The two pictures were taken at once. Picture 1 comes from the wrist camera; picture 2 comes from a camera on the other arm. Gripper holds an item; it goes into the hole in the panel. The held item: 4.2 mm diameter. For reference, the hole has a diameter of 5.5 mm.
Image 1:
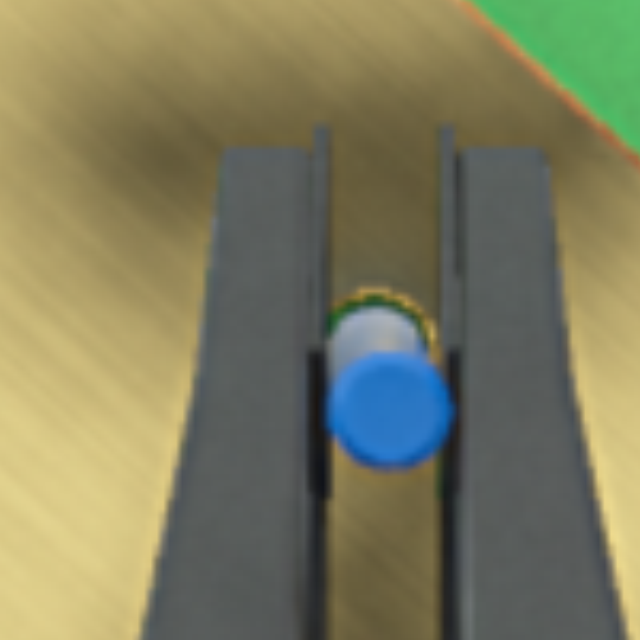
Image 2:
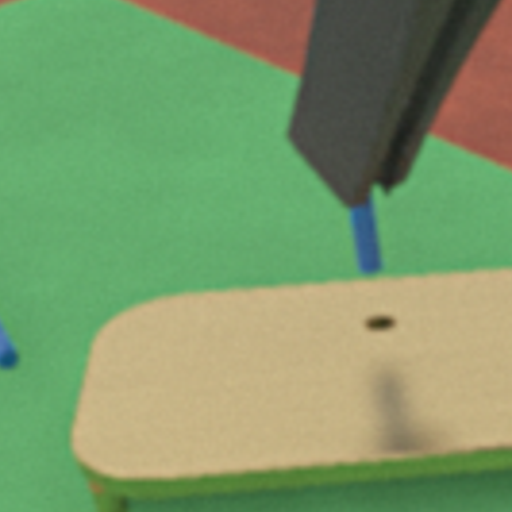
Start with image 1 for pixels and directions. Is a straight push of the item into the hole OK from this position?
Yes. It's lined up and straight, so guide it straight in.

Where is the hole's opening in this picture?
(374, 353)

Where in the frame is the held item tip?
(376, 355)

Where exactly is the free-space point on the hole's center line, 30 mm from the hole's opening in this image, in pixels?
(377, 390)

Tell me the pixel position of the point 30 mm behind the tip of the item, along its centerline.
(385, 395)

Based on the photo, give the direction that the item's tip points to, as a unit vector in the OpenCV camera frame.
[-0.01, -0.04, 1.00]

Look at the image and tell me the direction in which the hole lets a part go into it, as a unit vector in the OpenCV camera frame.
[-0.01, -0.04, 1.00]

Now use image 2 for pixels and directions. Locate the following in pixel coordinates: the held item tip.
(370, 269)

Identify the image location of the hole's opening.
(380, 322)

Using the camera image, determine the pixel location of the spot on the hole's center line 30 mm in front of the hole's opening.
(355, 160)

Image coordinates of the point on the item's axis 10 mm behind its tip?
(362, 215)

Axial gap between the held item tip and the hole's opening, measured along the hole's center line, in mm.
10 mm

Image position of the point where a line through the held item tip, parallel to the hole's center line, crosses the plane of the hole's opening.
(378, 321)

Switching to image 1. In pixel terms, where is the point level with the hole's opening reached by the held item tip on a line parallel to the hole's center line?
(375, 345)

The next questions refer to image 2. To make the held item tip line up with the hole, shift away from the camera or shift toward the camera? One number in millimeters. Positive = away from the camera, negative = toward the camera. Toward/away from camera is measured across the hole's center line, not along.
0
